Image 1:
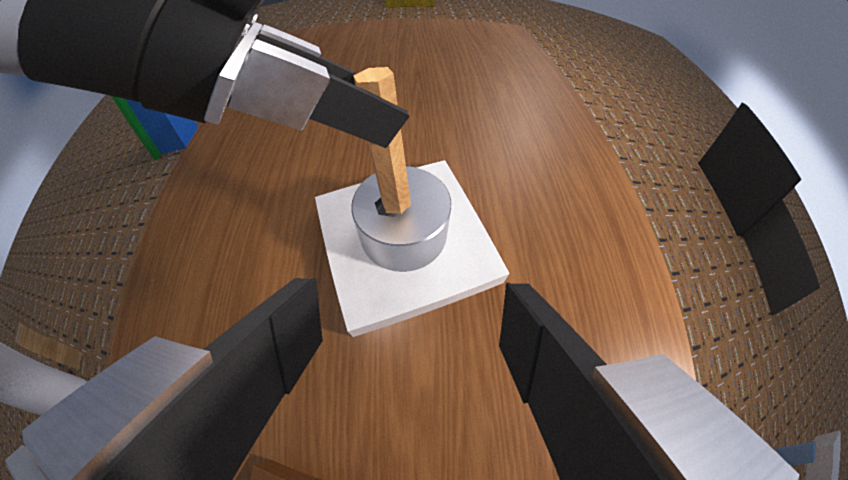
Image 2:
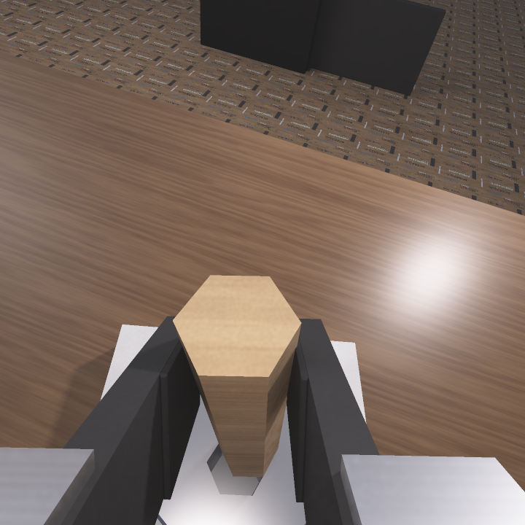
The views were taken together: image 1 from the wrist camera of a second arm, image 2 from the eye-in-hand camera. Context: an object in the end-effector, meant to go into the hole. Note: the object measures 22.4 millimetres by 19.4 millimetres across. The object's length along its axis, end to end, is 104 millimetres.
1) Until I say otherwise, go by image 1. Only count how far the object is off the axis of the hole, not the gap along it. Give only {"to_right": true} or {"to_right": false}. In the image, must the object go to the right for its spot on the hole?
{"to_right": false}
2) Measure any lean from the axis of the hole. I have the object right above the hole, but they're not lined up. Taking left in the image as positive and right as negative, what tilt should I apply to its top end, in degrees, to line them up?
-4°
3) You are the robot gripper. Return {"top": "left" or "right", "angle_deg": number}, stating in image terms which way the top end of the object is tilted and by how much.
{"top": "left", "angle_deg": 4}
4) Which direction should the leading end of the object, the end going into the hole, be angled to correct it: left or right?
left
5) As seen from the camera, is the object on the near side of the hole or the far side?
near
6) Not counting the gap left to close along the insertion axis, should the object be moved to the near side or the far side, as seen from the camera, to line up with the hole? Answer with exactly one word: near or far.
far
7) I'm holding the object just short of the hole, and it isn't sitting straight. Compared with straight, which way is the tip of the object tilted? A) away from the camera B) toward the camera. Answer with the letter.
B
